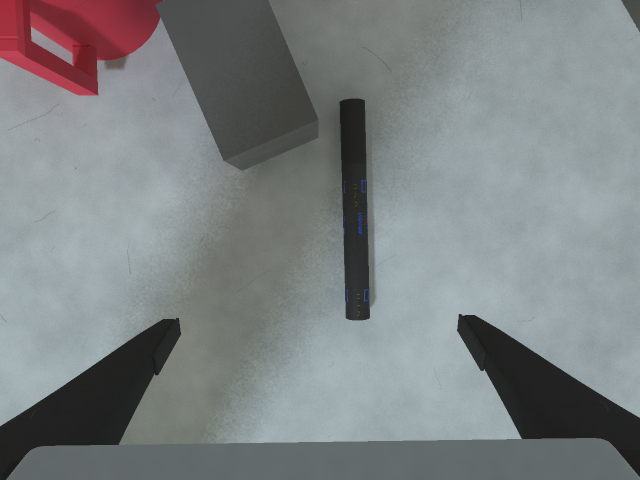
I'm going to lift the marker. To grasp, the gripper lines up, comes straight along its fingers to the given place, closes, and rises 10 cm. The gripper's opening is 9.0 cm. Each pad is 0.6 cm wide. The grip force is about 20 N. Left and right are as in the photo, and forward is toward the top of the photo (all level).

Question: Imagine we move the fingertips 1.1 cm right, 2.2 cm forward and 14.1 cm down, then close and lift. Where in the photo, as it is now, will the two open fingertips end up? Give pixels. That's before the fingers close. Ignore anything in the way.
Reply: [265, 235] and [405, 233]

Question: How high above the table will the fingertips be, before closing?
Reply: 1.2 cm

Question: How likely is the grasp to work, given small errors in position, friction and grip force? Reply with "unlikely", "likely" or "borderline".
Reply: borderline

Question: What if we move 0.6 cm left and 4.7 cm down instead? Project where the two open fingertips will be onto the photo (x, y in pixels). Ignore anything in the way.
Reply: [201, 297] and [409, 294]

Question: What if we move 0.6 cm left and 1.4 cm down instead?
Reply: [174, 315] and [427, 312]
